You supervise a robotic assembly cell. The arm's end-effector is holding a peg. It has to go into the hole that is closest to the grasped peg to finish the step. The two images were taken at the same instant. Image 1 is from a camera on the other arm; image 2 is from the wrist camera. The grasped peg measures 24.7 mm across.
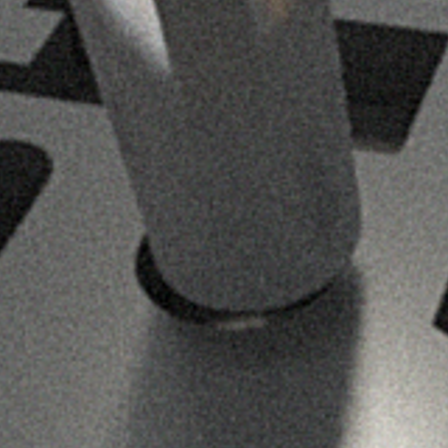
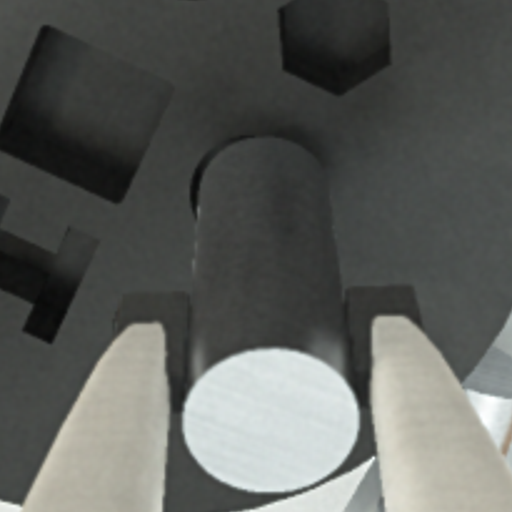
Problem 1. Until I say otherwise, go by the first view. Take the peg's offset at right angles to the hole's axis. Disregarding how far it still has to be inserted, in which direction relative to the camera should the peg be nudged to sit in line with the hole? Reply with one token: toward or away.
away

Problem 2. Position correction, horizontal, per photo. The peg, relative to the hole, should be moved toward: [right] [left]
Left

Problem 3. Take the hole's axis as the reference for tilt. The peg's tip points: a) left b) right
b

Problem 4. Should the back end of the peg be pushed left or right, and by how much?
Right, 5°

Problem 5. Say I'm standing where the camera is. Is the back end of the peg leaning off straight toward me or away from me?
Toward

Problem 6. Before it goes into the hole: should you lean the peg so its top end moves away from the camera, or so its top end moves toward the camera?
away

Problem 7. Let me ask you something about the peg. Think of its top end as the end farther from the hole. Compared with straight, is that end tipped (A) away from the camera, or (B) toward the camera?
B
